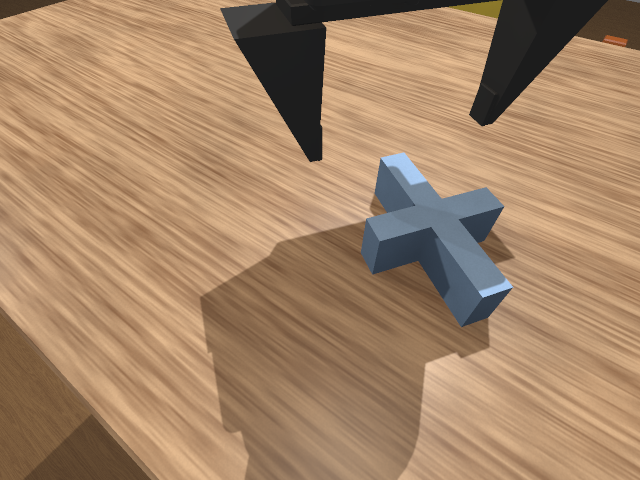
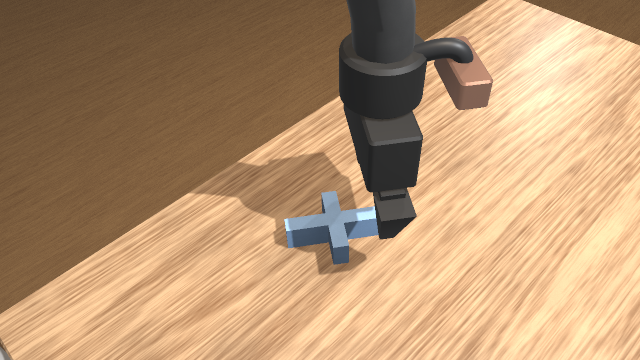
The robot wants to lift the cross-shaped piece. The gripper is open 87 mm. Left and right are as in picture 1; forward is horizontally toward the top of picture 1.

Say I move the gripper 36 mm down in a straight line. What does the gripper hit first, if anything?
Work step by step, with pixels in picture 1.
Path of the gripper's tip: (400, 136) to (389, 189)
Height above the table: 45 mm to 9 mm
Nothing is in the way.
Answer: Nothing
